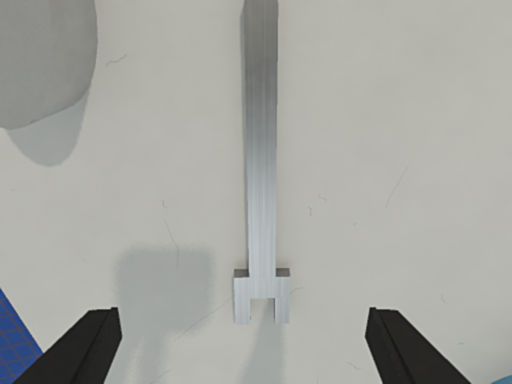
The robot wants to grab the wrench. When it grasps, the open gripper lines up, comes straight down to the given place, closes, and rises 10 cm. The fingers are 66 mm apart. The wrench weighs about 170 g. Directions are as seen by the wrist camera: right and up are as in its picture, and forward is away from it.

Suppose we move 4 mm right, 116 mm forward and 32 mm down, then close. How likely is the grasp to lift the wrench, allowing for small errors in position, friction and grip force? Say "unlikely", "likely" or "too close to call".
likely

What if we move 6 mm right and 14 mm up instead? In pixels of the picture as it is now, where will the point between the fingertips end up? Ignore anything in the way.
(266, 270)
